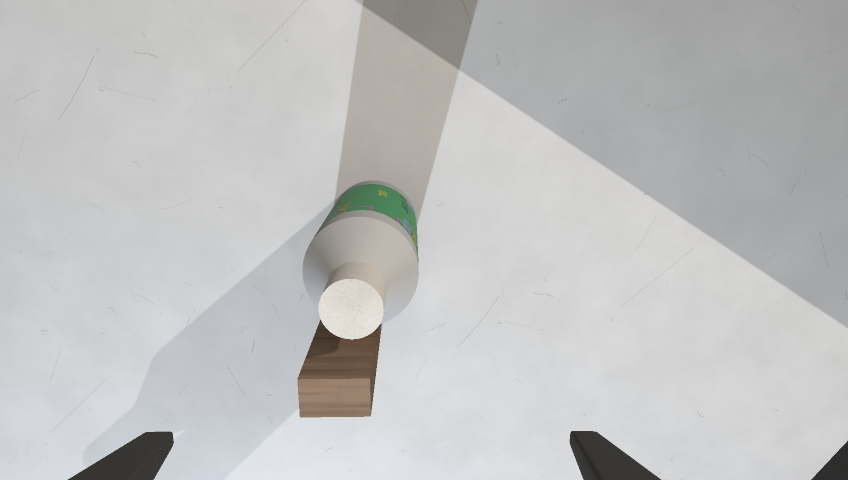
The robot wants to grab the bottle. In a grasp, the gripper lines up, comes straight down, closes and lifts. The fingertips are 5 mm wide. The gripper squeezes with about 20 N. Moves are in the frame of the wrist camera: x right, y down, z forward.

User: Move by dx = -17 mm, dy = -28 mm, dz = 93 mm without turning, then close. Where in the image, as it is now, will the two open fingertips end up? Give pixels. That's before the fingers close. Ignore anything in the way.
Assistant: (231, 298) and (477, 299)

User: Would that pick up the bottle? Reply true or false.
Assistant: true

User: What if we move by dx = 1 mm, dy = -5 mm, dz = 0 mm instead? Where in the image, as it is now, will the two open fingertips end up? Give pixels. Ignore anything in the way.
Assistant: (176, 419) and (573, 419)

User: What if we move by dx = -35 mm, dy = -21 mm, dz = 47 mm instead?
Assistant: (134, 331) and (437, 332)

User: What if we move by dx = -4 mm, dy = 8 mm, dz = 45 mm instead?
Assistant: (218, 413) and (524, 413)

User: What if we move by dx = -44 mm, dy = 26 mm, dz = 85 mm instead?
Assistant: (161, 426) and (416, 426)

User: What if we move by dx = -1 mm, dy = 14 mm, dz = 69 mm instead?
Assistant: (248, 411) and (521, 411)

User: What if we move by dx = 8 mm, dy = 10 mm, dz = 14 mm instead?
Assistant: (222, 453) and (584, 452)

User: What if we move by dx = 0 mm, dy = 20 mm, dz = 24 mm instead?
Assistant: (207, 474) and (550, 473)

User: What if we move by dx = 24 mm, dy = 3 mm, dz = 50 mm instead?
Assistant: (301, 395) and (598, 395)
